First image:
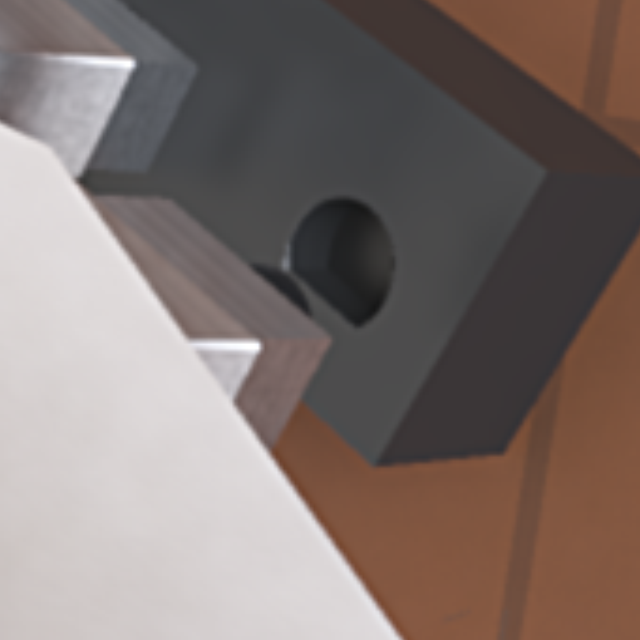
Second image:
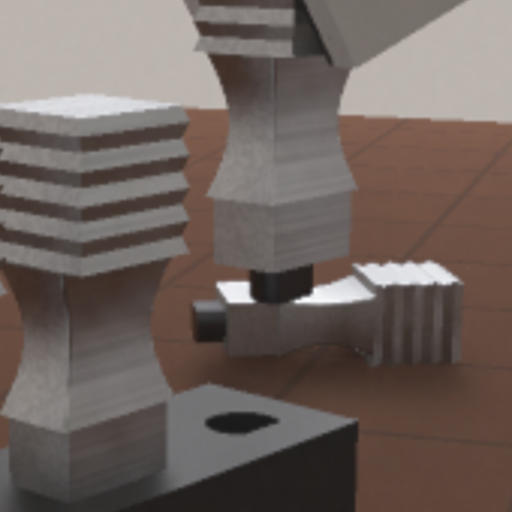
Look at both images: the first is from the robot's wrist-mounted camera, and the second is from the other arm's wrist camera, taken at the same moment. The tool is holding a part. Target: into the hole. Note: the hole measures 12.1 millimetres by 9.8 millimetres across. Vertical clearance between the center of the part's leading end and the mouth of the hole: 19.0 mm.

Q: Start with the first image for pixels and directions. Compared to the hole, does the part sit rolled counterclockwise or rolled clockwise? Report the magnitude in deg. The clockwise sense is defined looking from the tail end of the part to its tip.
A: counterclockwise, 1°
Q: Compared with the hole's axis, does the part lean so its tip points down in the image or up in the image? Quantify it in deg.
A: 0°
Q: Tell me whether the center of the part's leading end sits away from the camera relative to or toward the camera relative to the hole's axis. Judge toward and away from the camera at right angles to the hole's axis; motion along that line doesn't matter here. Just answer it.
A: toward
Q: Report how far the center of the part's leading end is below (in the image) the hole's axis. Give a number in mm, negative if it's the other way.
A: 5.5
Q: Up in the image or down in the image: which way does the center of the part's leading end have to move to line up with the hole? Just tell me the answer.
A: up
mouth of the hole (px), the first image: (338,264)
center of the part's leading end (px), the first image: (263,328)
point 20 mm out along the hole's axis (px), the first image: (193,262)
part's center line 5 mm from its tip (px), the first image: (225,328)
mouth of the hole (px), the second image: (243,423)
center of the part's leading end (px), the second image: (281,297)
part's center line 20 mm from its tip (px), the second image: (283,173)
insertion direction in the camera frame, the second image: [-0.01, 0.97, 0.26]
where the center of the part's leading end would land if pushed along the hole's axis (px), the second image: (279,412)
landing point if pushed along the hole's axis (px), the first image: (400,324)
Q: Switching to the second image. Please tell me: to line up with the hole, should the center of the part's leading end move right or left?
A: left
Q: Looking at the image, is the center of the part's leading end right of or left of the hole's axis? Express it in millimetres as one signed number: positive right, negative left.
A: 5.9
